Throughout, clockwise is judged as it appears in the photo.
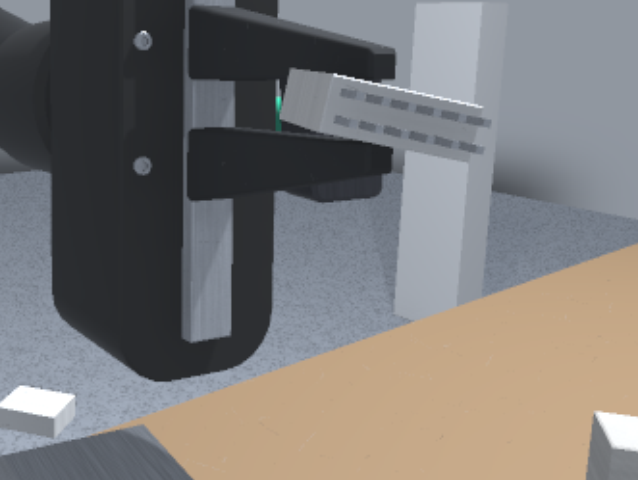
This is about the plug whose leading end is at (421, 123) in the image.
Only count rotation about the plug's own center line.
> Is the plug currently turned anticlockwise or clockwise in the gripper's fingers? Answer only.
clockwise
